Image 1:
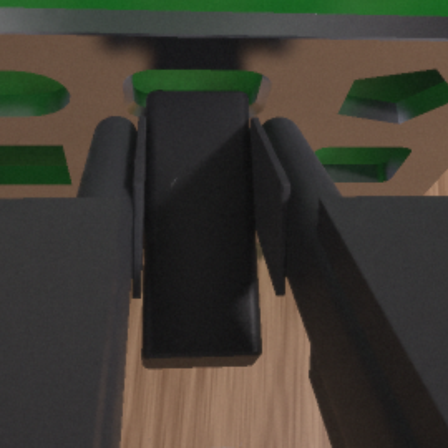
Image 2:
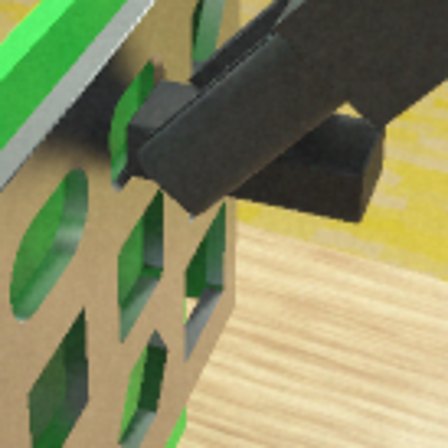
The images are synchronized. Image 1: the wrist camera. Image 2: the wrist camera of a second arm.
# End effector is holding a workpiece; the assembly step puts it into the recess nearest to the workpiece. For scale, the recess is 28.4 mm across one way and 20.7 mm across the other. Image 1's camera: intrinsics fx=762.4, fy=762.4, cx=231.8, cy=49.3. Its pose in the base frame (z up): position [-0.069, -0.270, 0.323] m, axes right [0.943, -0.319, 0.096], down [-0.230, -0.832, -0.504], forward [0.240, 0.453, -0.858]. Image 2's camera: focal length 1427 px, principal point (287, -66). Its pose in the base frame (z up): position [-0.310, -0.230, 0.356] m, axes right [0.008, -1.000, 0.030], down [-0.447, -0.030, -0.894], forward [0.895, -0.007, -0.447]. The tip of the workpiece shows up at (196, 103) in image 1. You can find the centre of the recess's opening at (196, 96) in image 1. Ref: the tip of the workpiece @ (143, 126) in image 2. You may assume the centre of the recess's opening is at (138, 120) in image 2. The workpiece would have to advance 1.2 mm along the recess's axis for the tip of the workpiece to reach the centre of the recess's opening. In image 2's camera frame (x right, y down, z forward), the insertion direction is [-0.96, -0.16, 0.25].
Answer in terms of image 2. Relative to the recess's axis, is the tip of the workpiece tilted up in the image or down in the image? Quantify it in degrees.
0°
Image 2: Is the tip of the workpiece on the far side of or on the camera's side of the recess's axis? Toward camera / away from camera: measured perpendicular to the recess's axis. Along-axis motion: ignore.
far side
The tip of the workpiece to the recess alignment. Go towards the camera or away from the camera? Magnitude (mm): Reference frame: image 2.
towards, 1 mm
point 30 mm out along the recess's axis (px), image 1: (198, 228)
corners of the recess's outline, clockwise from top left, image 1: (131, 73), (265, 75), (254, 116), (132, 116)
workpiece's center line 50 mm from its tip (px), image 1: (200, 340)
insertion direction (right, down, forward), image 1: [-0.04, -0.86, 0.50]
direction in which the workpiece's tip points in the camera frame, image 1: [-0.04, -0.86, 0.50]
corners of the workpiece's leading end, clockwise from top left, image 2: (160, 78), (160, 125), (126, 175), (125, 126)
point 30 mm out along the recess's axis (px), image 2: (263, 145)
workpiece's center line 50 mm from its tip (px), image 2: (355, 169)
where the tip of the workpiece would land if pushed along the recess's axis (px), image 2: (138, 125)
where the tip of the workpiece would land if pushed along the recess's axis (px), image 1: (196, 99)
